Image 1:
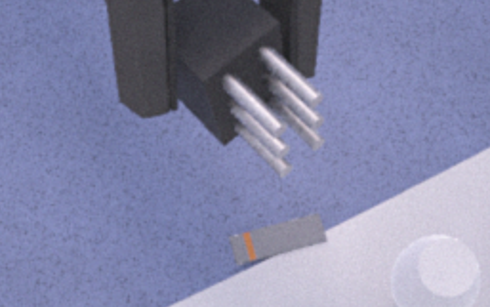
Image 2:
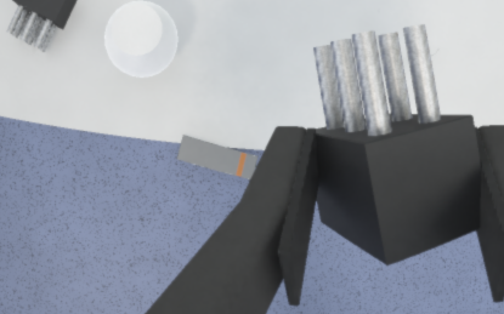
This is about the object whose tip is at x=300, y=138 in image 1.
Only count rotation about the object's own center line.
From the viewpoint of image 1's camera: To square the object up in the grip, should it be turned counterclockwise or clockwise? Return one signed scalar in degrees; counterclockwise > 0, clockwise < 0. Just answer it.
-26.6

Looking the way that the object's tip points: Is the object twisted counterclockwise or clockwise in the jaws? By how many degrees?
Clockwise, 26.6°
